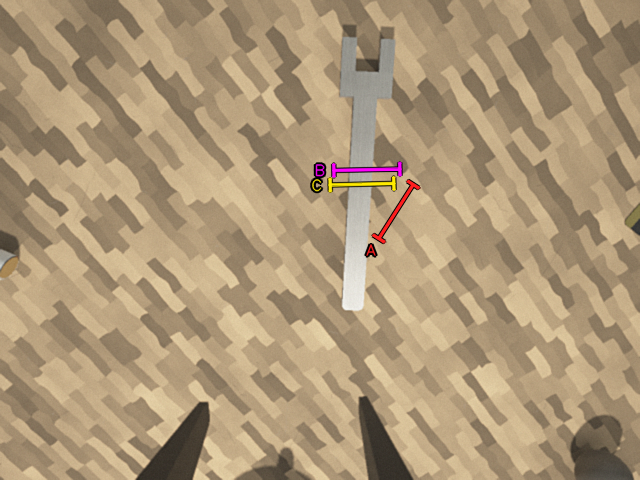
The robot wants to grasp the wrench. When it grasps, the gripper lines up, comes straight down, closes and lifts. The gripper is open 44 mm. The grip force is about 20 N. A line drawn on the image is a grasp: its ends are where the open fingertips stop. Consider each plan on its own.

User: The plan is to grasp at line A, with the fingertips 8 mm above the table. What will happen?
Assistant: The fingers miss it, and close on air.

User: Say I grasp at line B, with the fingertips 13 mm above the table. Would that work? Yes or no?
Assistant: No
